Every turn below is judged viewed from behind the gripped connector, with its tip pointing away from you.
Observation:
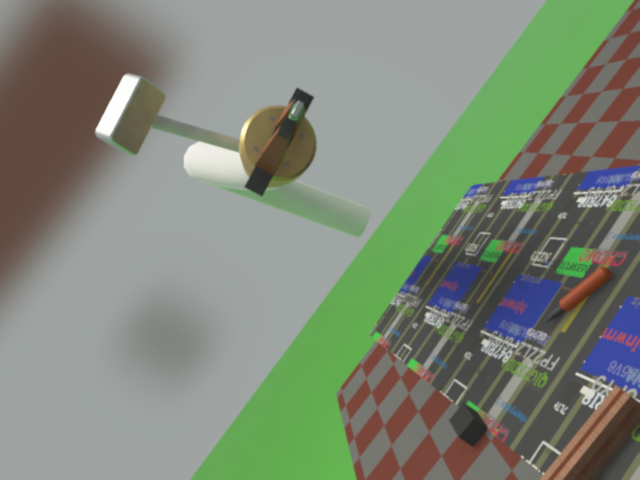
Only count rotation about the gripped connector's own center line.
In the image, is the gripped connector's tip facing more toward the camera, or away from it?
Toward
